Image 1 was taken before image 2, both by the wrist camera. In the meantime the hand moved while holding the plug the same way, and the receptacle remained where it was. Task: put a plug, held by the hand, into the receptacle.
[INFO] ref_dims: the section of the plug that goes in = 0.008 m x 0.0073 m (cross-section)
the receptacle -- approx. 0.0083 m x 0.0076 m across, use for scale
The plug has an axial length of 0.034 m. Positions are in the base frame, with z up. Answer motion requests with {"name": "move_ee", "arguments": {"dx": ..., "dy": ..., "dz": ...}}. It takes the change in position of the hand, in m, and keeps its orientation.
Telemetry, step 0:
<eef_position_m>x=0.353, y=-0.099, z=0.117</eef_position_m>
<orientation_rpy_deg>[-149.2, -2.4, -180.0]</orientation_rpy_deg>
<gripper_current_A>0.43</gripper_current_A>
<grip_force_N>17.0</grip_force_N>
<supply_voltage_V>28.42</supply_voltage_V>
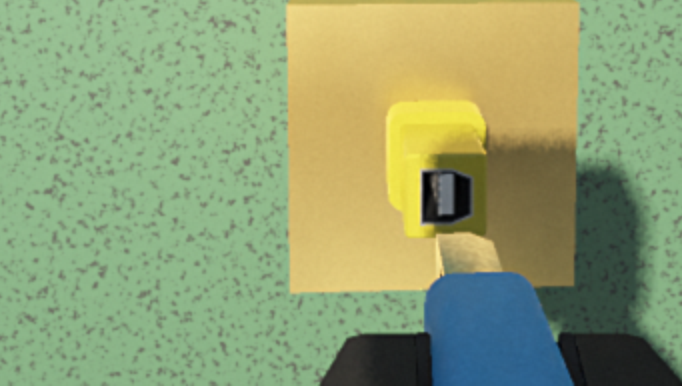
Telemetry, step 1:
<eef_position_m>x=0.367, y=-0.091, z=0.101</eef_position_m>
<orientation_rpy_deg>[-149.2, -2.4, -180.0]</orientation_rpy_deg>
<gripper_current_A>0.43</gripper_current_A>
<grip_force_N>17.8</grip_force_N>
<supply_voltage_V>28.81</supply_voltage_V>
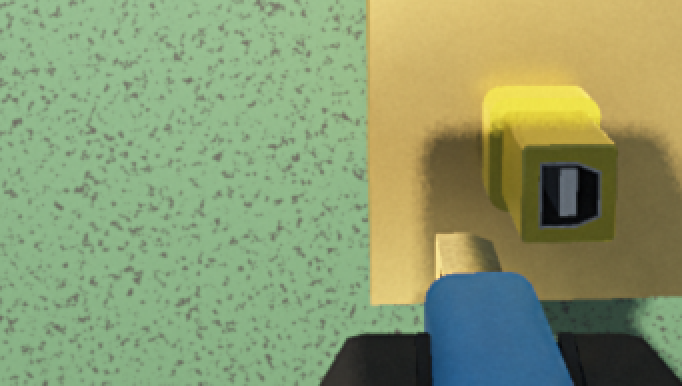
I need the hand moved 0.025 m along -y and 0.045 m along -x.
{"name": "move_ee", "arguments": {"dx": -0.045, "dy": -0.025, "dz": 0.000}}

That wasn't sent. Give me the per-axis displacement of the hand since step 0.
x=0.014, y=0.008, z=-0.016
